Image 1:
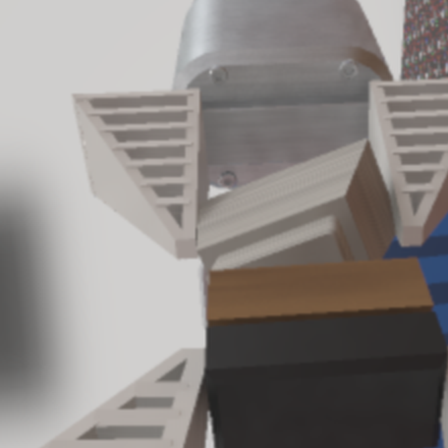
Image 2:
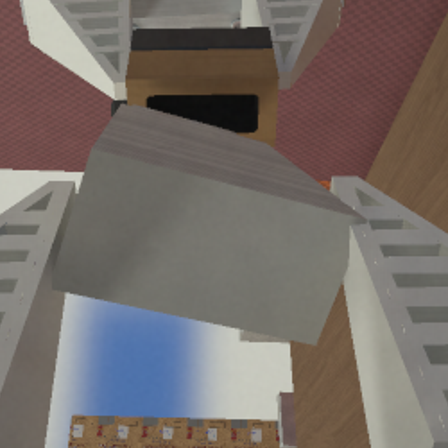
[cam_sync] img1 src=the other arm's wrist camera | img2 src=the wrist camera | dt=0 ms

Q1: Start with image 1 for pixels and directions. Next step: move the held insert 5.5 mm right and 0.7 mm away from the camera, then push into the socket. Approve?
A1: No. Swing the held insert's rear end 7° left and 18° towards the camera, pivoting on its tip. Twist it 21° counterclockwise, as seen from its rear end. Then make that move, and push it straight in.
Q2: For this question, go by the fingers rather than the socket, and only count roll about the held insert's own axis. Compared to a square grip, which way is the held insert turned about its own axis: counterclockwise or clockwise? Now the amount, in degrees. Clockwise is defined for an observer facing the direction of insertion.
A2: 19° clockwise
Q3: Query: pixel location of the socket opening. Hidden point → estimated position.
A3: (315,310)
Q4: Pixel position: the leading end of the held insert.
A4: (279,280)
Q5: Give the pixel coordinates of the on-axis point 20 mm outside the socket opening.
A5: (305,243)
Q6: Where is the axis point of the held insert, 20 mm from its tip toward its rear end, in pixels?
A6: (289,247)
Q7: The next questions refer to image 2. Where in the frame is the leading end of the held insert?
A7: (177,139)
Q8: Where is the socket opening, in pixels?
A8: (202,114)
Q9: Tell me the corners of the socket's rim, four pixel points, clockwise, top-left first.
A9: (145,95), (259,93), (257,132), (148,134)
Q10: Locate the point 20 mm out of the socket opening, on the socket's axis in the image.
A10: (203,174)
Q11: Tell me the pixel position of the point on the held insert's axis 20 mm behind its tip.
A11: (188,177)
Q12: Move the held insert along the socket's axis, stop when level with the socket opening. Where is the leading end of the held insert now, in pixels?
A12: (178,116)
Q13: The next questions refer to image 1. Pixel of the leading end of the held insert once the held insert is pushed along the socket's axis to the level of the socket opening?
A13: (281,311)
